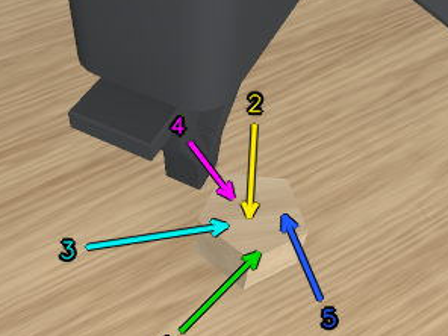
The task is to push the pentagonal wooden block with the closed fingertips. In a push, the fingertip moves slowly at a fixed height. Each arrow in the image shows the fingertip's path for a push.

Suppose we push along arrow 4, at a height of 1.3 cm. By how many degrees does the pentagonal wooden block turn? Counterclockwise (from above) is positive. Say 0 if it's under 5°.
0
